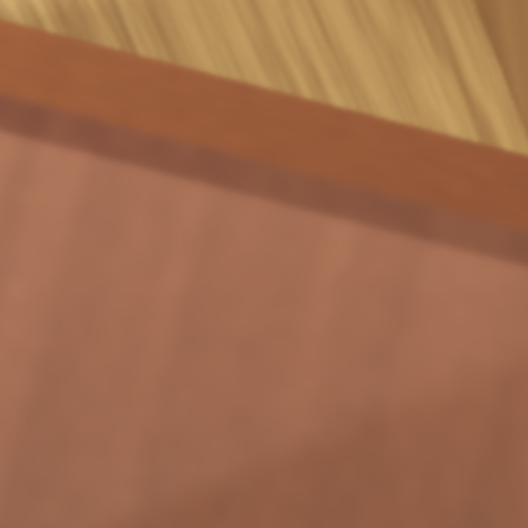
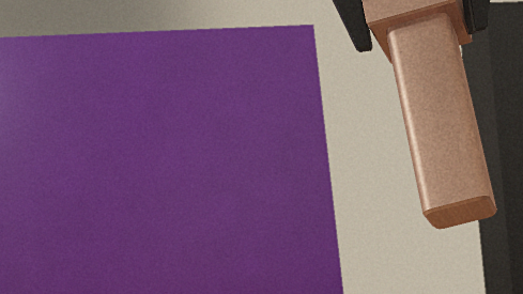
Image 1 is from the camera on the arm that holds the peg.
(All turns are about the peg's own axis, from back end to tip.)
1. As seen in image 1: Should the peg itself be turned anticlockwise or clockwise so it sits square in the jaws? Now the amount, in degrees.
anticlockwise, 13.9°
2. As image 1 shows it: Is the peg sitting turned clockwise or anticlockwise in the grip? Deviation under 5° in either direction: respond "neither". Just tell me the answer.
clockwise
